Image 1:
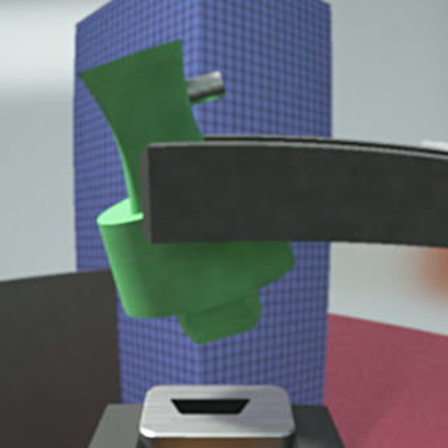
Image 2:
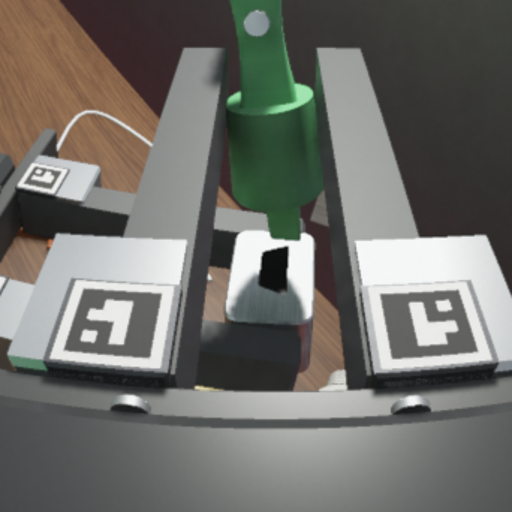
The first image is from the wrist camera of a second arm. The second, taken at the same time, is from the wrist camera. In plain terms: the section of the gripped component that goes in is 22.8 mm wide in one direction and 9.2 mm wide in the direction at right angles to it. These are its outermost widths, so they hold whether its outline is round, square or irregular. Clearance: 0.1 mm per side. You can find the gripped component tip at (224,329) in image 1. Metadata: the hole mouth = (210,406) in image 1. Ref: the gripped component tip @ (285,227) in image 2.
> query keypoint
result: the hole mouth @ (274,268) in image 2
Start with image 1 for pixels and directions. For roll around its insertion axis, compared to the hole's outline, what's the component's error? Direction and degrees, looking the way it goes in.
Counterclockwise 4°
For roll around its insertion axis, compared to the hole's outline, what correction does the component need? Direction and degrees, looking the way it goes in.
Clockwise 4°
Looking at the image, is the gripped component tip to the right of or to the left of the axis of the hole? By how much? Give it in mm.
4 mm right
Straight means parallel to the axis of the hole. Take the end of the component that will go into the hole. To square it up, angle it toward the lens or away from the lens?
Toward the lens
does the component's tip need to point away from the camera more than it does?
no
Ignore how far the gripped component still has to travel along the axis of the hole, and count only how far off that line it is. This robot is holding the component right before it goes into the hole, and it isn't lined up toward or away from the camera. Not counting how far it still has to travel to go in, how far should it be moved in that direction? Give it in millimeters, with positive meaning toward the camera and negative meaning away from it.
+4 mm
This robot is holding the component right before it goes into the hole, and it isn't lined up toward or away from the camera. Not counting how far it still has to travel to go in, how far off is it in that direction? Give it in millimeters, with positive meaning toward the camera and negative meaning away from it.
-4 mm
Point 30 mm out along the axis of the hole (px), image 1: (209,305)
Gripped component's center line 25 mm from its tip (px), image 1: (196,246)
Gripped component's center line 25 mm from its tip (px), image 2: (275,147)
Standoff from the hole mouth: 22 mm
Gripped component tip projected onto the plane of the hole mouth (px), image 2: (284,277)
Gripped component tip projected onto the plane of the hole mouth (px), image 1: (223,400)
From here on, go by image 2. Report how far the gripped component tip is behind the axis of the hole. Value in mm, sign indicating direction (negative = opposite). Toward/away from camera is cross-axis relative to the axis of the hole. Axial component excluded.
-4
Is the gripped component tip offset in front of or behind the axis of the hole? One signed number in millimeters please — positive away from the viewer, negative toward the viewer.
-4
